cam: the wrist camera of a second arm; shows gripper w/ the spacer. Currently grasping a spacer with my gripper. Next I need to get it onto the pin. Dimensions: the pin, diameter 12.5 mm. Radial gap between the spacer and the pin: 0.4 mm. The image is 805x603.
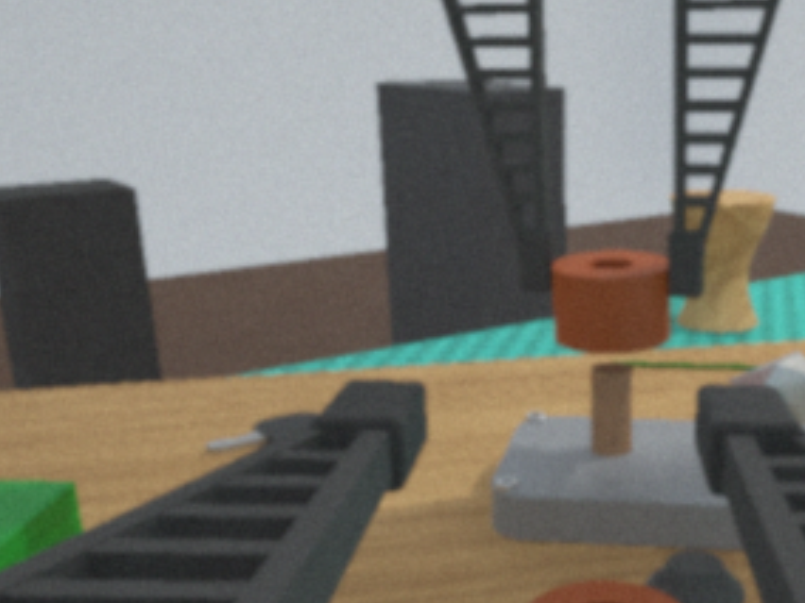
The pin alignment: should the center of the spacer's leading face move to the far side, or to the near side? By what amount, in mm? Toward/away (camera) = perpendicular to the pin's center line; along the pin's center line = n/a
Hard to tell from this view: probably between 9 mm to the near side and 4 mm to the far side. A closer look or another angle would help.
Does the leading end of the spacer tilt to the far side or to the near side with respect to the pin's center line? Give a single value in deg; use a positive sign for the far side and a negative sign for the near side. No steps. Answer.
2
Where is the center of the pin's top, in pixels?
[611, 367]
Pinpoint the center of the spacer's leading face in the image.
[612, 337]
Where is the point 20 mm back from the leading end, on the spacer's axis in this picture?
[611, 270]
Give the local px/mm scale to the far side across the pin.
1.0
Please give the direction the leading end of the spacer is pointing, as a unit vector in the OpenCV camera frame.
[0.03, 0.92, 0.40]
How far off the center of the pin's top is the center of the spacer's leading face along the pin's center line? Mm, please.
9 mm
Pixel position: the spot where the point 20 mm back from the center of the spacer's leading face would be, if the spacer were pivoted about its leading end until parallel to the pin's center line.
[613, 270]
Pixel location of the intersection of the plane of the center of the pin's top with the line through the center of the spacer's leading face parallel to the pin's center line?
[611, 367]
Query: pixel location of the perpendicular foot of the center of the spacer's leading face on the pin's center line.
[612, 337]
